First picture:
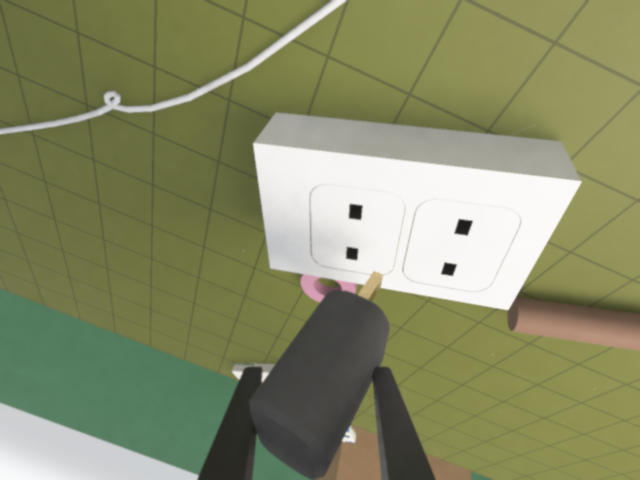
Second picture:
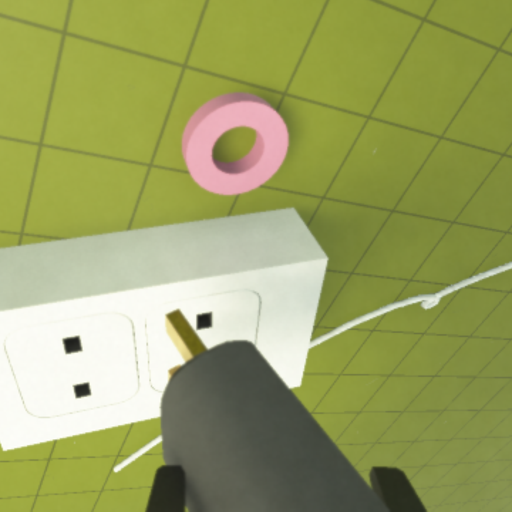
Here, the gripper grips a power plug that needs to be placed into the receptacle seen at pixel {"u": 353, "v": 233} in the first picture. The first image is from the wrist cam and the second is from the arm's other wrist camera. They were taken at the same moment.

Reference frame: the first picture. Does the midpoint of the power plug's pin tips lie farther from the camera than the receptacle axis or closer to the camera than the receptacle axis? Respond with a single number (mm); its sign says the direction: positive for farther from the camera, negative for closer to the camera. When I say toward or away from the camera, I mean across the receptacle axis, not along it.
18.5
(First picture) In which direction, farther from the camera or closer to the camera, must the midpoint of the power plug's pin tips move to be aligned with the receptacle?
Closer
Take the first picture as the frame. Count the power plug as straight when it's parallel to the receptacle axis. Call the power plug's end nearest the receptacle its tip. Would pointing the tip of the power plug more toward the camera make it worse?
Yes
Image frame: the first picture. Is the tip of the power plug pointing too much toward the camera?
Yes
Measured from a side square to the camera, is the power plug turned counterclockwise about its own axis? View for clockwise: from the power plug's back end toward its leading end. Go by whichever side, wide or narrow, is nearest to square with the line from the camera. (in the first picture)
Yes
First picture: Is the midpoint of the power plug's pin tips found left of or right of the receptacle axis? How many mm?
Right, 13.0 mm
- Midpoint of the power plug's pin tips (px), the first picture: (375, 295)
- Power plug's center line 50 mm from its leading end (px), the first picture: (309, 405)
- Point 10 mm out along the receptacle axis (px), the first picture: (349, 251)
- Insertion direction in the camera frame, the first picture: [0.23, -0.67, 0.71]
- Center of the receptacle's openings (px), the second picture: (203, 344)
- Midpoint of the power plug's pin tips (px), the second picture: (172, 346)
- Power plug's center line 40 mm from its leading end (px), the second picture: (267, 497)
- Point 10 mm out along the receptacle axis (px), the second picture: (212, 372)
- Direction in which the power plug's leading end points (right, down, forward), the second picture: [-0.50, -0.45, 0.74]
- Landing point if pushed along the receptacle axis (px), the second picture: (164, 309)
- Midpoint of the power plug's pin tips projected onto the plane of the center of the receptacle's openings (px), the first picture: (379, 272)
